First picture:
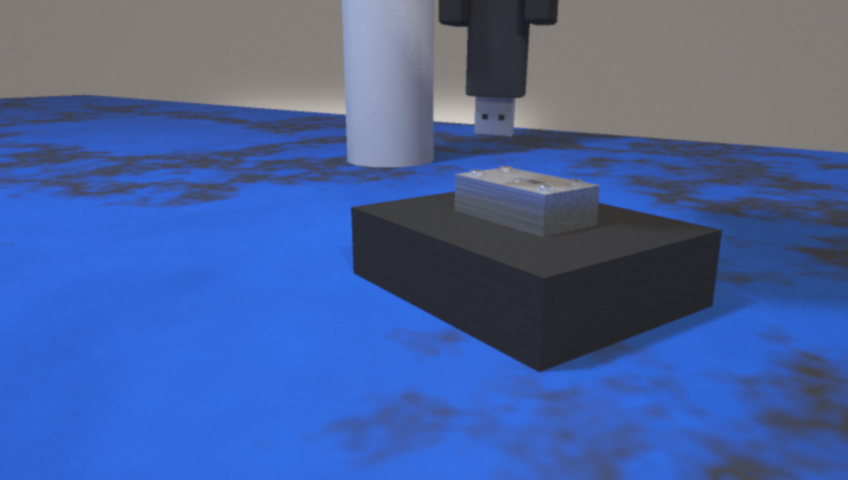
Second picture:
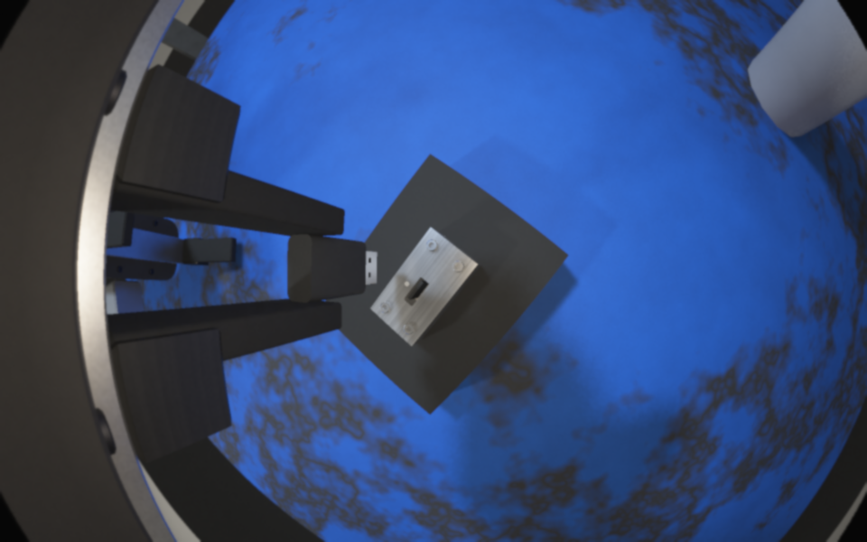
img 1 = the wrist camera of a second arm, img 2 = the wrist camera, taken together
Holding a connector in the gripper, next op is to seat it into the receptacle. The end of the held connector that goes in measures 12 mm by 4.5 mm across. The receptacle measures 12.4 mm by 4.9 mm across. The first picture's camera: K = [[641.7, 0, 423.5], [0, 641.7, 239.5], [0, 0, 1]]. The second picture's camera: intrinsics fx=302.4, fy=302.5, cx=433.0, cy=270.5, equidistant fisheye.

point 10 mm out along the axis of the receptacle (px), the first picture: (529, 151)
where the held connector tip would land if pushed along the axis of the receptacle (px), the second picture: (389, 268)

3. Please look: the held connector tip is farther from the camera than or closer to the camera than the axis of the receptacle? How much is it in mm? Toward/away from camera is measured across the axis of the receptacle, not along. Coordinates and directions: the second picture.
12 mm farther

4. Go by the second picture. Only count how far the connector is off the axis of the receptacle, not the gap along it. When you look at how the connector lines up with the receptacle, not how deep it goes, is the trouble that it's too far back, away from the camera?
Yes
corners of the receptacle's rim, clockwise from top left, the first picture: (510, 178), (520, 177), (546, 182), (535, 184)
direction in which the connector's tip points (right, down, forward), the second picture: [0.29, -0.02, 0.96]

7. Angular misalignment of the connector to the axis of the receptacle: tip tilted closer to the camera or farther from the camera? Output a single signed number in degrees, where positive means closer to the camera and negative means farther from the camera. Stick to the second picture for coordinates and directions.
1
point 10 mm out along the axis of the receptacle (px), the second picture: (408, 293)
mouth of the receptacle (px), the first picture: (528, 180)
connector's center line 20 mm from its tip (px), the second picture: (342, 267)
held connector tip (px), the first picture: (493, 134)

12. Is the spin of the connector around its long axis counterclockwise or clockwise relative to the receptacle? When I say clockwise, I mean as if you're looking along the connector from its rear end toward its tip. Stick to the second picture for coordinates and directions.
counterclockwise
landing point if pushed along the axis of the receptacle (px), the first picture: (492, 186)
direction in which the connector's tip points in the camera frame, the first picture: [-0.01, 0.95, 0.30]
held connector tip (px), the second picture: (371, 267)
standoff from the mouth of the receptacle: 17 mm
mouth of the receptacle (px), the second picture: (416, 291)
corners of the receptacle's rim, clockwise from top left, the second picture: (420, 276), (429, 284), (411, 306), (403, 299)

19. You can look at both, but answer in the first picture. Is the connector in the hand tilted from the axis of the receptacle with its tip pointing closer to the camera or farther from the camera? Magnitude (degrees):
1° farther
